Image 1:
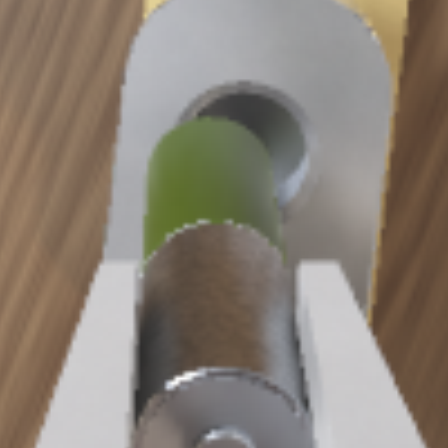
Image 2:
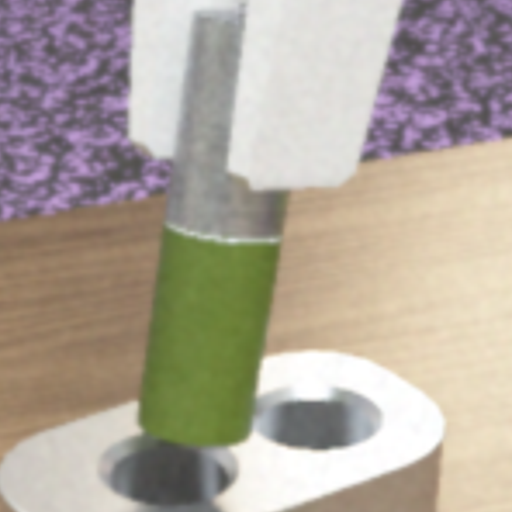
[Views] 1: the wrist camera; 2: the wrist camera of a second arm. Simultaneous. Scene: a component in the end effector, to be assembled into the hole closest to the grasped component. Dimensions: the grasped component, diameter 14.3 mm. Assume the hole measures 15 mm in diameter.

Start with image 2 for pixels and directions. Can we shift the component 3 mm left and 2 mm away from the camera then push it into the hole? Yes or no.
No. Tilt the component's rear end 7° left and 14° towards the camera, pivoting on its tip. Then make that move, and guide it straight in.
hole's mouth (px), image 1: [244, 157]
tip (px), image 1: [209, 174]
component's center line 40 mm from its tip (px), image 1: [220, 377]
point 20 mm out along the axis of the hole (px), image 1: [233, 191]
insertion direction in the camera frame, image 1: [0.10, -0.01, 0.99]
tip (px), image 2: [193, 431]
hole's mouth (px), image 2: [168, 467]
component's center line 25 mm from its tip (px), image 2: [222, 231]
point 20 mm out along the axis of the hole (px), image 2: [170, 325]
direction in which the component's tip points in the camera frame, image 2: [-0.11, 0.93, 0.36]
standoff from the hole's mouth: 7 mm
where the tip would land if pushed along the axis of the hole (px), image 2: [192, 476]
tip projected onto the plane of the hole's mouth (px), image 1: [213, 164]
